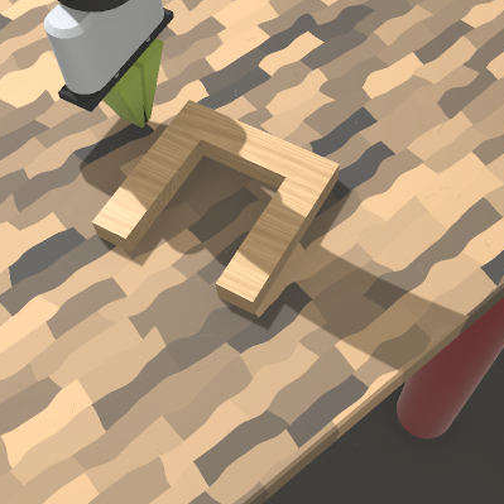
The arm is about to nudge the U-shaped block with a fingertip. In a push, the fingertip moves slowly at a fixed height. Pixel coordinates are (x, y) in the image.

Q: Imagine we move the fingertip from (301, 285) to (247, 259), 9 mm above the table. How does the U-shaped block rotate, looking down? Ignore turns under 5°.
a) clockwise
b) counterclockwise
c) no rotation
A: a
